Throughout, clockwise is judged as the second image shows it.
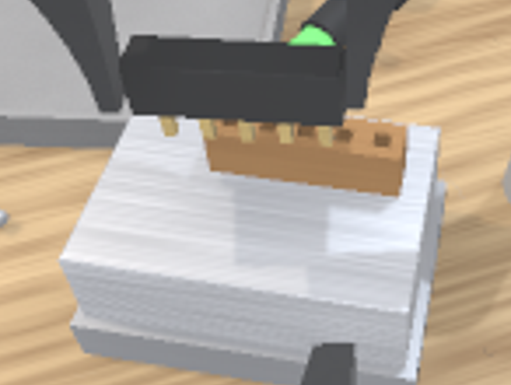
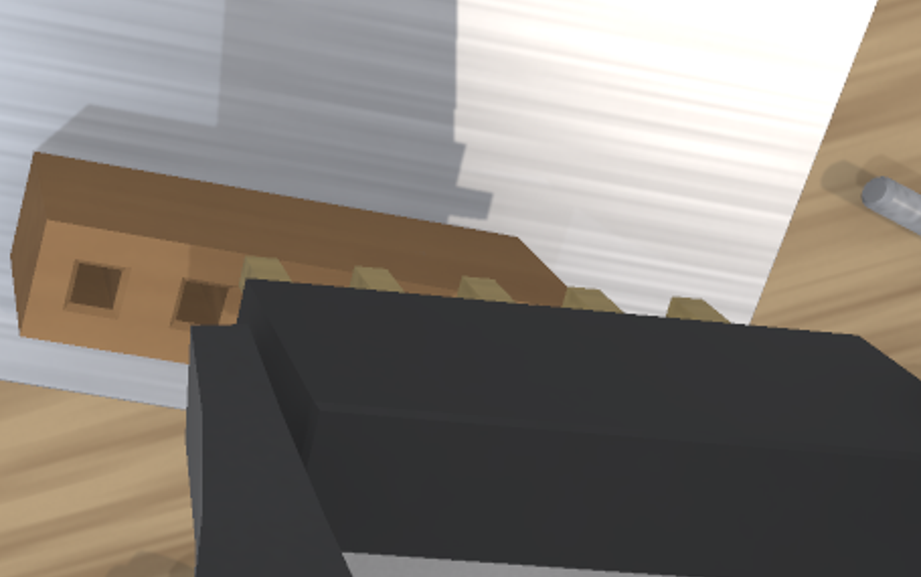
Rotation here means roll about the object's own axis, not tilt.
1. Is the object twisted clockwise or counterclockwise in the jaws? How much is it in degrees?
clockwise, 9 deg
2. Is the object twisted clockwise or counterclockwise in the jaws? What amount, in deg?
clockwise, 9 deg
